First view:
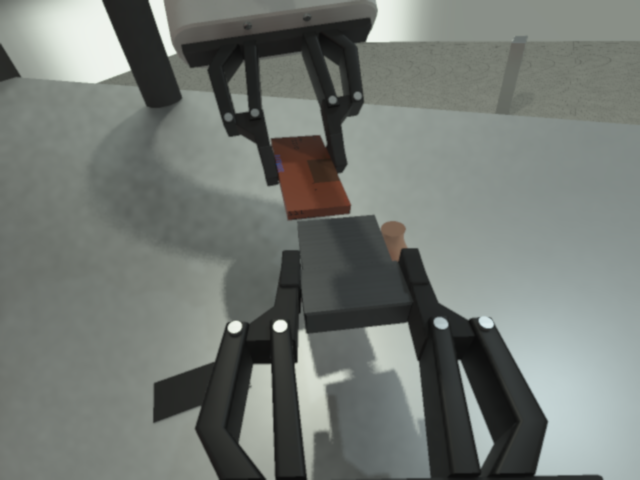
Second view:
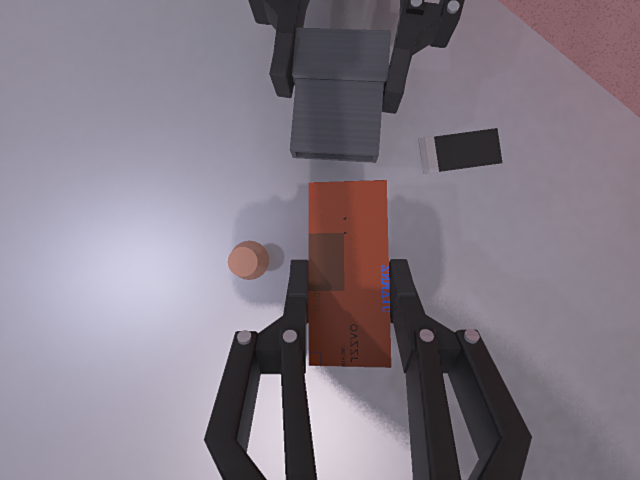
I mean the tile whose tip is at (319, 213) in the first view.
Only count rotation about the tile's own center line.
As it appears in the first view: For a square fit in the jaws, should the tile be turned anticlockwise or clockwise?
Anticlockwise
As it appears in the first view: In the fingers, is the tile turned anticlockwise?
No
